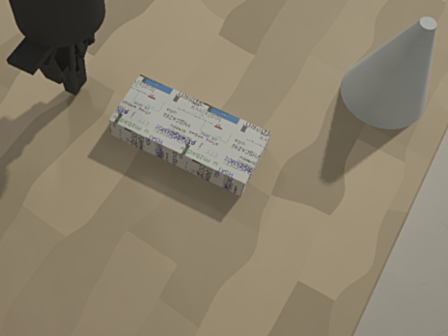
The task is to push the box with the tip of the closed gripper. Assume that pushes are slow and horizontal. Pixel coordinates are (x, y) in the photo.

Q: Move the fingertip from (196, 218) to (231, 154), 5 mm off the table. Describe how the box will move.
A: It slides, and turns counterclockwise by about 30° (seen from above).
